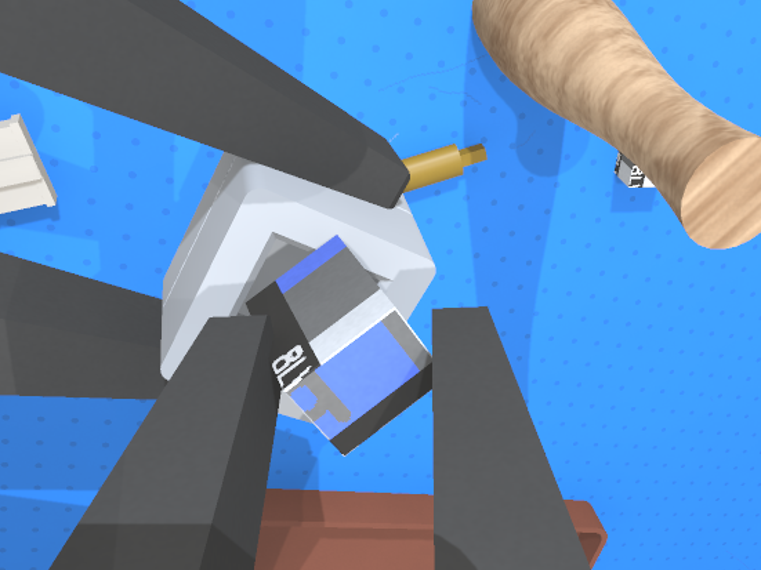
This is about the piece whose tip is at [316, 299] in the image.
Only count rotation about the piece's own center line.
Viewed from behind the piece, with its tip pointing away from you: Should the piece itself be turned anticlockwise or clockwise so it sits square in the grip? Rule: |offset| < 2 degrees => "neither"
clockwise
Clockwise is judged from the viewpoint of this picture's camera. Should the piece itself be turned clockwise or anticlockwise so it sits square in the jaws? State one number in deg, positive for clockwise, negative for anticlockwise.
30
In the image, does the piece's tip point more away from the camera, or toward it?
away
